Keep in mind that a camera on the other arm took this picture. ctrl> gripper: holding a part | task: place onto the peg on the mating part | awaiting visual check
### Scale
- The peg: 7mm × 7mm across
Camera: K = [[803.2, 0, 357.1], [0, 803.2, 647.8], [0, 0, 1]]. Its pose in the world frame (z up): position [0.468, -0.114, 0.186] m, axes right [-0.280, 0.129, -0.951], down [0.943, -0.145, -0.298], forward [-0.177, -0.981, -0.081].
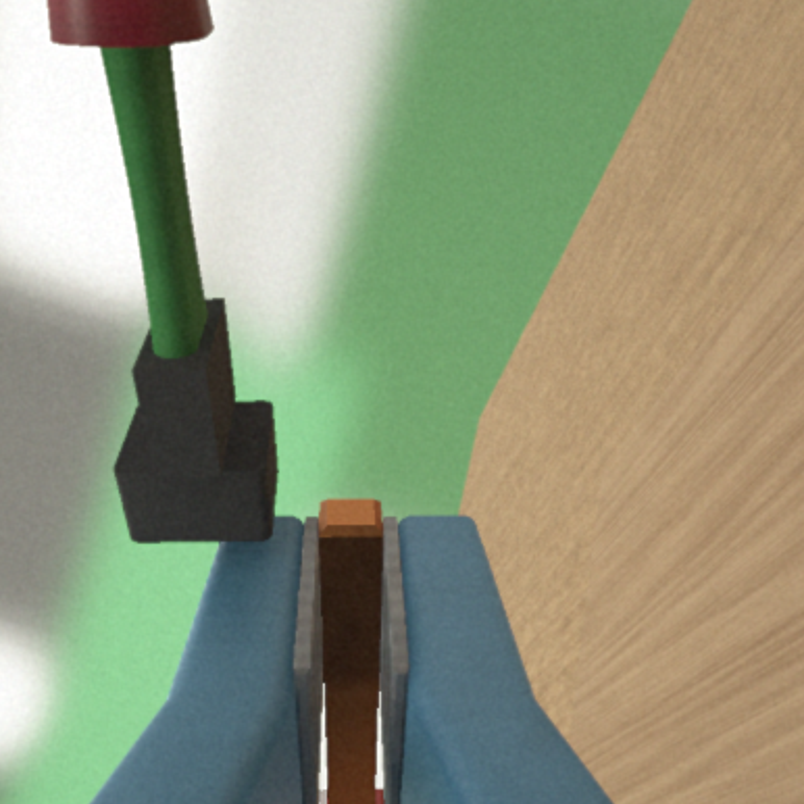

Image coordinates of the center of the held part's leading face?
[208, 504]
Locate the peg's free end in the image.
[350, 511]
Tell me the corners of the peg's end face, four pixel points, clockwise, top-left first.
[327, 499], [373, 498], [375, 524], [326, 525]
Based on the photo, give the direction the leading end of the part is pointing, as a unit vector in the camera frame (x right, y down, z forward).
[0.01, 0.73, 0.69]
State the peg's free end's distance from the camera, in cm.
8.9 cm
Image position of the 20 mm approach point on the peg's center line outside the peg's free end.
[350, 327]
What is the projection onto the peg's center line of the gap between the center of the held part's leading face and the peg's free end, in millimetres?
1 mm
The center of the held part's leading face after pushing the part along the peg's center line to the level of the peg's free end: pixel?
[210, 515]
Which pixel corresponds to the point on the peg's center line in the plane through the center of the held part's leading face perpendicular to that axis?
[350, 500]
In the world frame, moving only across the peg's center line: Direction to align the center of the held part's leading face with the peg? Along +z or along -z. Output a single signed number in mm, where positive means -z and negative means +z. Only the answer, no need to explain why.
14
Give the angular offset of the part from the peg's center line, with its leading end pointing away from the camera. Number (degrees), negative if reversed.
1
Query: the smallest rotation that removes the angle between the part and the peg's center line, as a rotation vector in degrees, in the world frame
[0, 0, 1]
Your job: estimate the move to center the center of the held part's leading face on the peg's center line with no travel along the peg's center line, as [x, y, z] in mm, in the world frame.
[-5.0, 1.3, -14.4]
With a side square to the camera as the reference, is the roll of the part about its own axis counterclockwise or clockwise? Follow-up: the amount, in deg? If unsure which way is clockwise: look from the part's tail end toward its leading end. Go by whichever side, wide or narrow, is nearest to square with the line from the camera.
clockwise, 11°
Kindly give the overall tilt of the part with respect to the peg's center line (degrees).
1°
